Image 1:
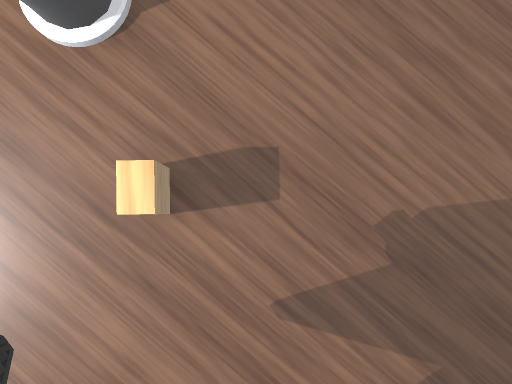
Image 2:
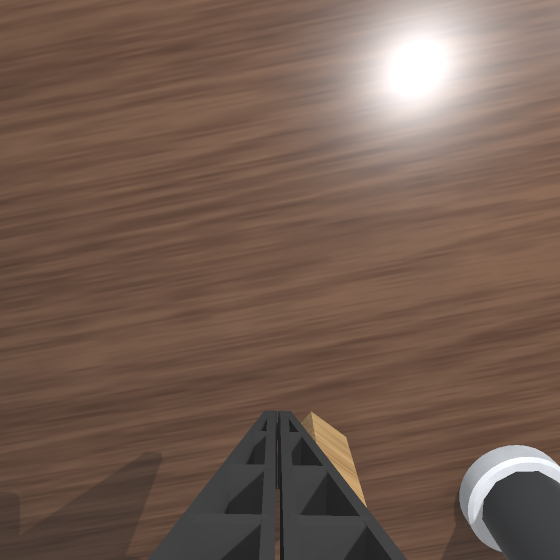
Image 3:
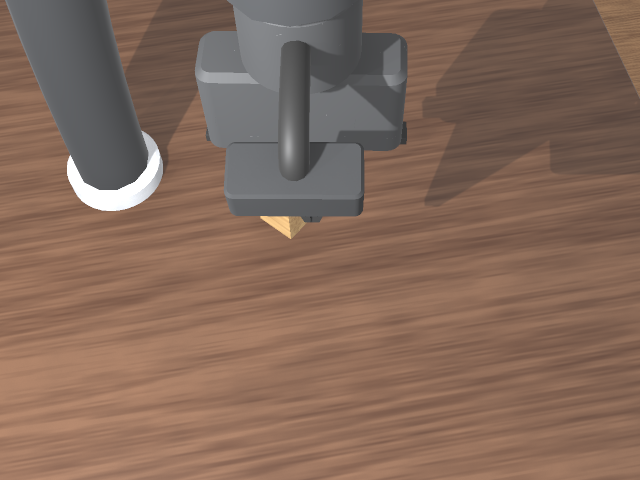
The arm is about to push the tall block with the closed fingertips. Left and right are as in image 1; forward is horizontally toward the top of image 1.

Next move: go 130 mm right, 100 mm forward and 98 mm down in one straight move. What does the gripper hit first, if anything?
Nothing
